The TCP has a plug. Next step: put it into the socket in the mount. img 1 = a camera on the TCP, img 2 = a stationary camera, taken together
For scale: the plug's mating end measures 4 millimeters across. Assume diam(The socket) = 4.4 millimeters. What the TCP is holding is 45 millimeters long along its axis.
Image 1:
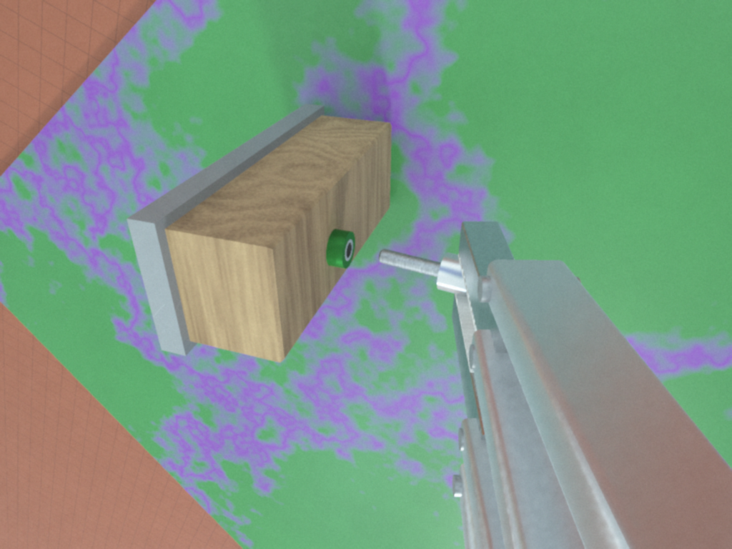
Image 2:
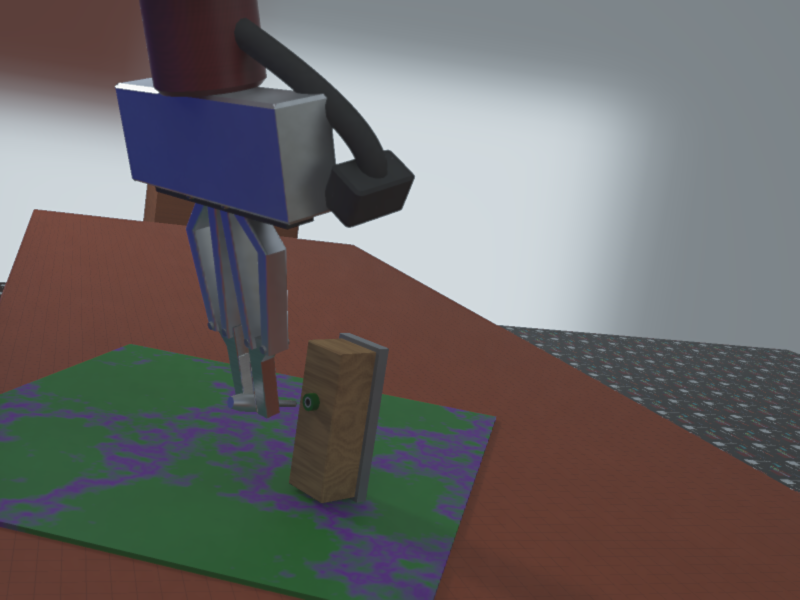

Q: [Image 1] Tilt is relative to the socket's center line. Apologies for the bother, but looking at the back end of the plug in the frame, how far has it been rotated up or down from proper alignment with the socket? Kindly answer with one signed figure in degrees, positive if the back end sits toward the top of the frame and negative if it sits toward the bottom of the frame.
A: -4°
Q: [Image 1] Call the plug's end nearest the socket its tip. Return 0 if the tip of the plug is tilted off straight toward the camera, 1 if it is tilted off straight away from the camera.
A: 1
